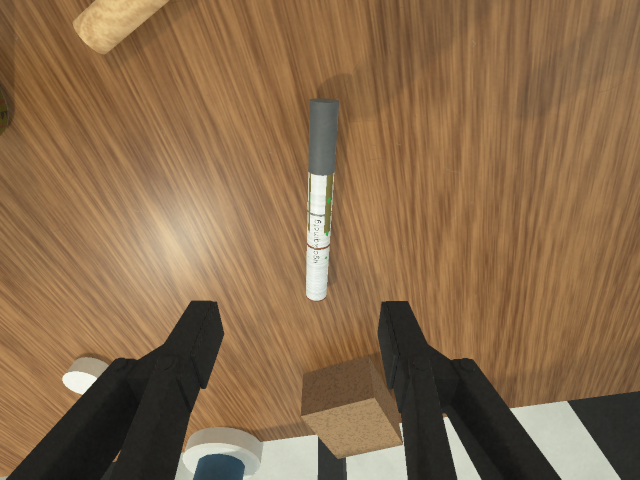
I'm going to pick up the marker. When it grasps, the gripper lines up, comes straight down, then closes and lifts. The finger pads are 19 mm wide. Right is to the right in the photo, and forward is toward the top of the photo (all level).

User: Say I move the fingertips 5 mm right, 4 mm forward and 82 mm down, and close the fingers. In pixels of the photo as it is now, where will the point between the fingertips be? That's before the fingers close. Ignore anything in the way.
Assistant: [315, 219]

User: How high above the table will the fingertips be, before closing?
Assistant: 16 mm

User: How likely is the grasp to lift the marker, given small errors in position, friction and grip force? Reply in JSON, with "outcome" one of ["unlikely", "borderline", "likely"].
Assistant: {"outcome": "unlikely"}

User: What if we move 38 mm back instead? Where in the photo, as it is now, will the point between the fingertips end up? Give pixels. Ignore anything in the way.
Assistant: [302, 372]

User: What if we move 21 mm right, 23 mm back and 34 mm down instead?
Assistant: [342, 304]
